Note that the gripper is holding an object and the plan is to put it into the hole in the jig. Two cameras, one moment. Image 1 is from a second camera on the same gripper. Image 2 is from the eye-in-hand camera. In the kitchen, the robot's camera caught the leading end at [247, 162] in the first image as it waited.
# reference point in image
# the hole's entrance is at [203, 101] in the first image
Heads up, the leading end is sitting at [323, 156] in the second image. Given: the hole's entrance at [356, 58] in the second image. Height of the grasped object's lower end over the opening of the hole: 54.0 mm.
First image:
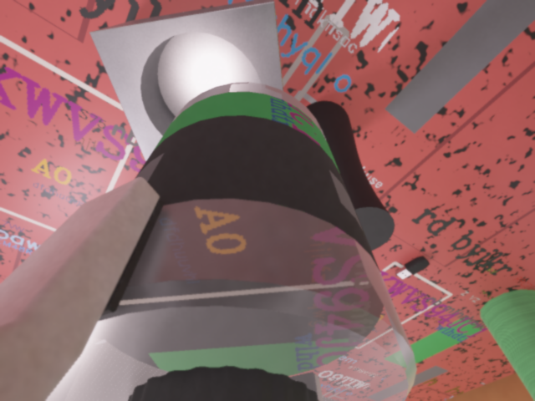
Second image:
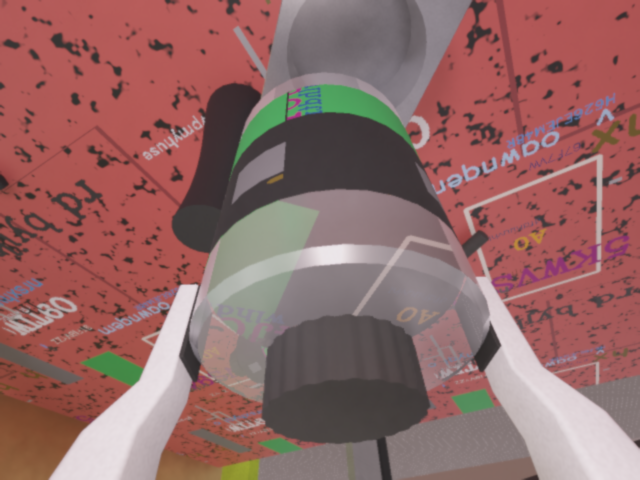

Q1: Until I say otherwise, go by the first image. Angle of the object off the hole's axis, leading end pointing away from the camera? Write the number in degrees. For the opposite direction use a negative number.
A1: 0.0
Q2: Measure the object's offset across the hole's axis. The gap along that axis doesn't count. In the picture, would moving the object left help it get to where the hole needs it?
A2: Yes
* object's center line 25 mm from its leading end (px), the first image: [244, 200]
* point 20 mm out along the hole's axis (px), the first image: [196, 115]
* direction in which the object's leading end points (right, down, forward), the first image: [-0.01, -0.60, 0.80]
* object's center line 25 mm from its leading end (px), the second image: [326, 194]
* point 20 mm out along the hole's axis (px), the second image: [361, 72]
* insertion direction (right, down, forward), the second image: [-0.04, -0.68, 0.73]
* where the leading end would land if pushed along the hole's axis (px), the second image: [318, 101]
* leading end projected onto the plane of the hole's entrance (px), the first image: [251, 114]
